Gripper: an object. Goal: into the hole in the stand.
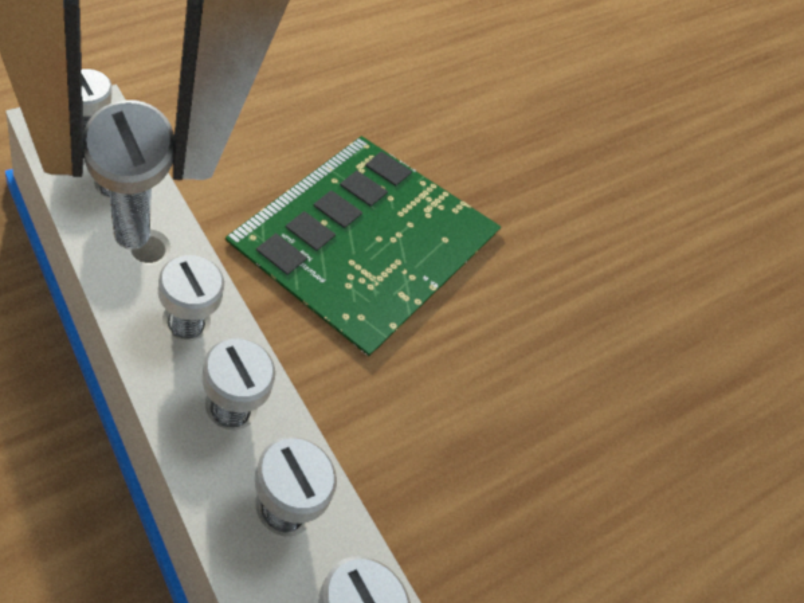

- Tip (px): (131, 232)
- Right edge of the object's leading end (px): (150, 233)
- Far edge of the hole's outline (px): (148, 232)
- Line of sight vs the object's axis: 21.0°
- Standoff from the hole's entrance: 35.9 mm
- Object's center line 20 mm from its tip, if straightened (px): (134, 166)
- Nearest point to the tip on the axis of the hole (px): (154, 149)
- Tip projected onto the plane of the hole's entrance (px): (128, 327)

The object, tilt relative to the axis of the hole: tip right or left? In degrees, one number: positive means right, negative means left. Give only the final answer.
1.3

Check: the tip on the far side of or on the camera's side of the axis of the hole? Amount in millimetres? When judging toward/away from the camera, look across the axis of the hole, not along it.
25.2 mm to the camera's side

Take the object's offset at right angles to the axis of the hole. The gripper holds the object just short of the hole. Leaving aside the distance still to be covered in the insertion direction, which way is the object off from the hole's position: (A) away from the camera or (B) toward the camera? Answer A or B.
B

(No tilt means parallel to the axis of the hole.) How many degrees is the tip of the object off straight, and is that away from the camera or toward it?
18.7°, away from the camera

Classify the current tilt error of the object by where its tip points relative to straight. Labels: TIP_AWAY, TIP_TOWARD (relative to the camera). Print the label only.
TIP_AWAY
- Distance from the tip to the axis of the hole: 25.5 mm
